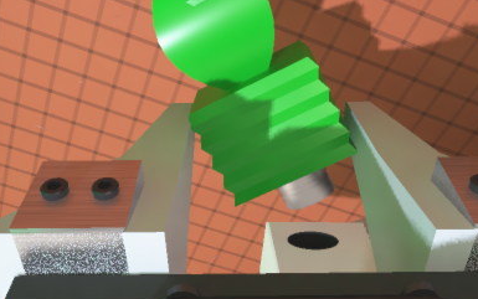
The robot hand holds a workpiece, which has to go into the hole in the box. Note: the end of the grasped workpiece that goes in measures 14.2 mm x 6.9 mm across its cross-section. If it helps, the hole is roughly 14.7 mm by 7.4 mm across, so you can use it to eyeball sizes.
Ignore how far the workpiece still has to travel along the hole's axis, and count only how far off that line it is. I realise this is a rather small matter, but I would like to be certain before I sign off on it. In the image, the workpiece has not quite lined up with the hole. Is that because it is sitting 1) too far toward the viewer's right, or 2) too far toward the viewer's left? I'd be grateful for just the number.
2

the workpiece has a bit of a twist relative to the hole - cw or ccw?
cw

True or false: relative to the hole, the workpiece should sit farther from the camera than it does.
False

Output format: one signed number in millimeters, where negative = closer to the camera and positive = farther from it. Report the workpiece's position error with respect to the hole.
2

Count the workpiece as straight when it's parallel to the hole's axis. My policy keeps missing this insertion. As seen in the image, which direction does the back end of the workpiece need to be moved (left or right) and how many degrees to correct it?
Right, 33 degrees
